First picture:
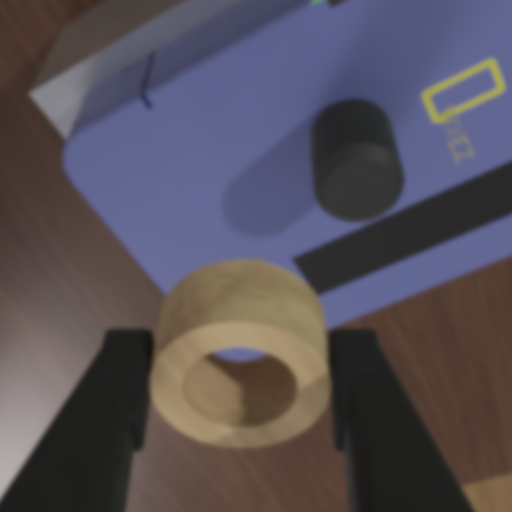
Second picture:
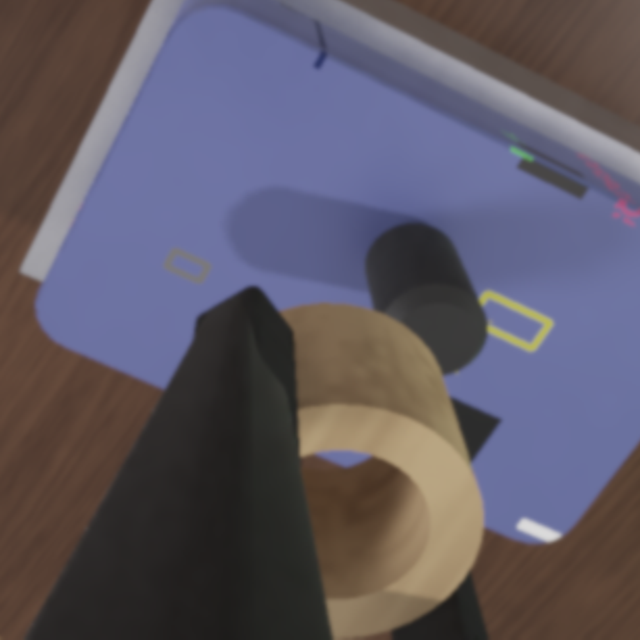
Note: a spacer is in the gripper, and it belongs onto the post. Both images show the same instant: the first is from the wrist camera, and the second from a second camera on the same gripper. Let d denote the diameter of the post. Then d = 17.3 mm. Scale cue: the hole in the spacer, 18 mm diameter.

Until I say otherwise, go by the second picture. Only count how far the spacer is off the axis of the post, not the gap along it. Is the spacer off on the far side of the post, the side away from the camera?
No
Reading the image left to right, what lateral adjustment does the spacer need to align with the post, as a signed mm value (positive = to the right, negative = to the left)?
+16.4 mm
